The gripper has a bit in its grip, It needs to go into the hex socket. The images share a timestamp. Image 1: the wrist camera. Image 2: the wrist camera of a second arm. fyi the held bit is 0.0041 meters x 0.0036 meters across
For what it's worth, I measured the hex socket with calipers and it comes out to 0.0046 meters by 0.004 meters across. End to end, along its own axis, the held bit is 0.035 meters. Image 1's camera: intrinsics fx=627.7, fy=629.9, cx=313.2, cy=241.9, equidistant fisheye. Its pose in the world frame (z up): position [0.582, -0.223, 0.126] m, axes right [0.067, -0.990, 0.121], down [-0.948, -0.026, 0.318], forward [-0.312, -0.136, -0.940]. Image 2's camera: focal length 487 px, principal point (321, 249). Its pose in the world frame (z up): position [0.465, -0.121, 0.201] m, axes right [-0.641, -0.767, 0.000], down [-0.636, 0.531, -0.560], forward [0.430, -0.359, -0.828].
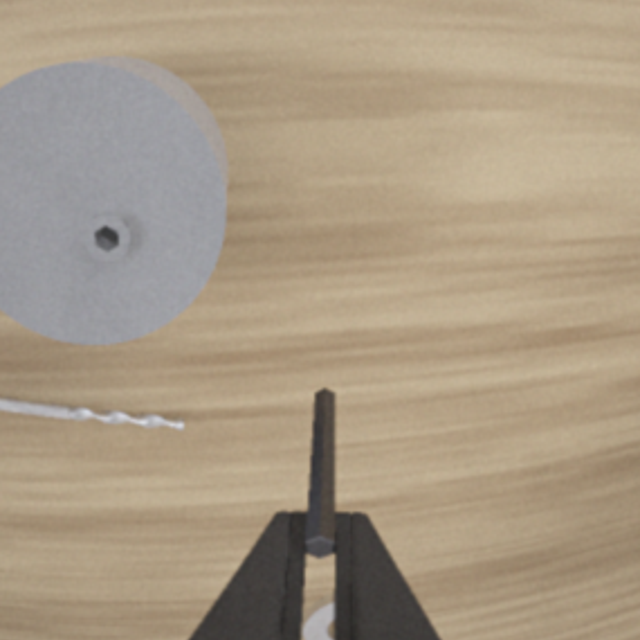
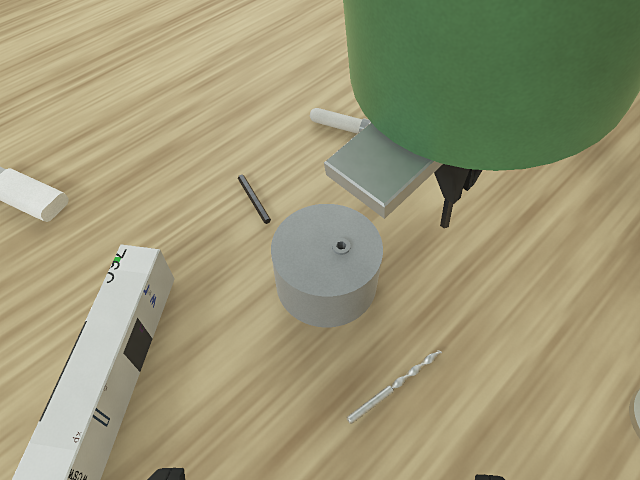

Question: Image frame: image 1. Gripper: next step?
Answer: Swing the bit's rear end 9 deg right, pivoting on its tip. Roll it 2 deg clockwise, as seen from its rear end. Move the bit 37.1 mm left and 22.5 mm to the near side. Then slide it straight in.
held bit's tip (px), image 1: (325, 397)
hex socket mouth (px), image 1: (106, 238)
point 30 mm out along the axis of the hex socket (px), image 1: (60, 319)
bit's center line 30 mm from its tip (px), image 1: (320, 520)
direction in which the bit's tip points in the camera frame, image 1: [0.03, -0.30, 0.95]
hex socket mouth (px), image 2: (341, 245)
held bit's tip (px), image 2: (444, 224)
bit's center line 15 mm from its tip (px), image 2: (448, 204)
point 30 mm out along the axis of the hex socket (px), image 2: (343, 200)
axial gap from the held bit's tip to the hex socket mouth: 8.1 mm
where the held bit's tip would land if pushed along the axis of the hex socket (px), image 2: (440, 236)
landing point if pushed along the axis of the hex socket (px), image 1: (318, 372)
